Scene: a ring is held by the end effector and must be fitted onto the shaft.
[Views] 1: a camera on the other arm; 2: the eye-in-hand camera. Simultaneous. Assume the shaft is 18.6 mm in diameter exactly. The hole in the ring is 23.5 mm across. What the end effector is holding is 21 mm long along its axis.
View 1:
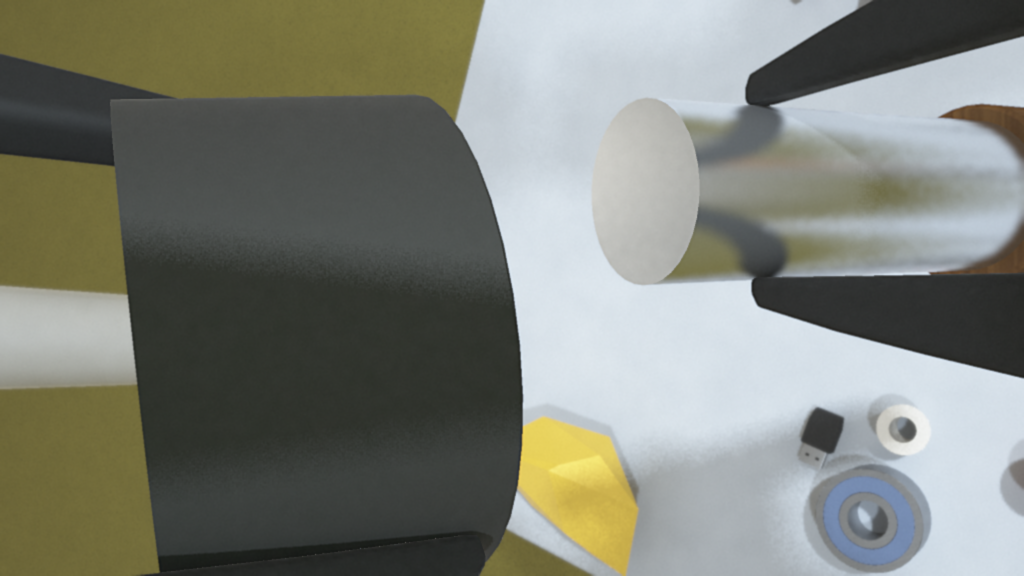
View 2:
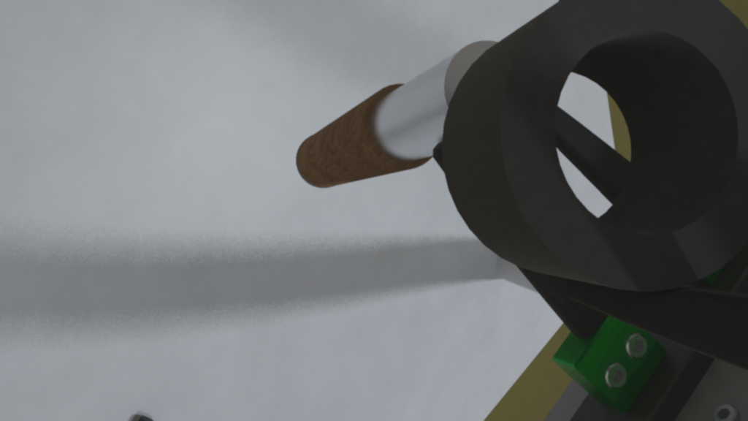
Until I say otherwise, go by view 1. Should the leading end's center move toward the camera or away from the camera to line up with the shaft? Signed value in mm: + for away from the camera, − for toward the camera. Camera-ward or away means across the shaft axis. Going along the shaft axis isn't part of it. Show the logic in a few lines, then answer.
View 1: leading end at (430, 330), shaft at (640, 192)
View 2: leading end at (559, 150), shaft at (490, 89)
Let g be the gap along the axis, d the offset away from view 1's camera, and s the offset downward in view 1
s ≈ 11.7 mm
In view 1 it looks 16.1 mm out along the axis: 0.82 g + 0.57 d - 0.05 s = 16.1
In view 2 it looks 12.1 mm across the axis (down is positive): -0.91 d + 0.41 s = 12.1
Solving: g = 25.9 mm, d = -8.0 mm
Answer: +8.0
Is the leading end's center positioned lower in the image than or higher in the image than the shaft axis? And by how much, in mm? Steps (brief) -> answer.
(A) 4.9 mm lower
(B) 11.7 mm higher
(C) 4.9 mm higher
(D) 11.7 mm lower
Leading end at (430, 330), shaft at (640, 192)
Gap along the axis ≈ 25.8 mm
Pushed straight on, it lands at (693, 313)
Its miss has a component of 121.6 px down in the image
Scale that way ≈ 10.41 px/mm
Offset = 121.6 / 10.41 = 11.7 mm
Answer: D
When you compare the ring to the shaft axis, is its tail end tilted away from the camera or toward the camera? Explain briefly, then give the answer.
Leading end at (430, 330)
20 mm back along its center line: (157, 365)
If it were straight, that would be at (157, 348)
The difference has a component of 2.0 px away from the camera
At about 1.74 px/mm, that's 2.0 / 1.74 = 1.1 mm
Its tail end leans asin(1.1 / 20) = 3° that way, so its leading end points toward the camera
Answer: away
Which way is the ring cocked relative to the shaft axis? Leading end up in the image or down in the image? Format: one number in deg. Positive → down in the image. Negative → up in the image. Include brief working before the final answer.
Leading end at (430, 330)
20 mm back along its center line: (157, 365)
If it were straight, that would be at (157, 348)
The difference has a component of 18.2 px down in the image
At about 14.38 px/mm, that's 18.2 / 14.38 = 1.3 mm
Its tail end leans asin(1.3 / 20) = 4° that way, so its leading end points up in the image
Answer: -4
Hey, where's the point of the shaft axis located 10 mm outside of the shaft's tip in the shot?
(552, 191)
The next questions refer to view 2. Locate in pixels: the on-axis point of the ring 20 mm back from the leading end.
(643, 133)
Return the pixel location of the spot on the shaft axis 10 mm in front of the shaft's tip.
(516, 78)
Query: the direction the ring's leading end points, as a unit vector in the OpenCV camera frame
[-0.20, 0.00, 0.98]
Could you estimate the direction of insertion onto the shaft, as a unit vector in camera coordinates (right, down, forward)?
[-0.28, 0.01, 0.96]
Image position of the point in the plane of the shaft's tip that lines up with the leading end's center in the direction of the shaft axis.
(481, 164)
